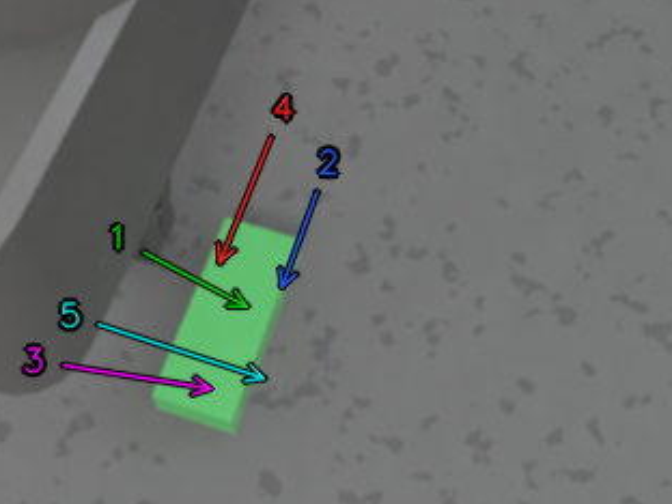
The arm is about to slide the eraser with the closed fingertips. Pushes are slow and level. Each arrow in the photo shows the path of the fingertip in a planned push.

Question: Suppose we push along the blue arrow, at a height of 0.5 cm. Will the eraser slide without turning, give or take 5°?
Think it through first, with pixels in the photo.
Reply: The push goes from (317, 191) to (282, 287).
In the photo, it goes mostly down.
The center of mass is at (230, 322).
The push's line passes right of the center of mass.
Pushing down, right of the center of mass, turns it clockwise.
Answer: No.
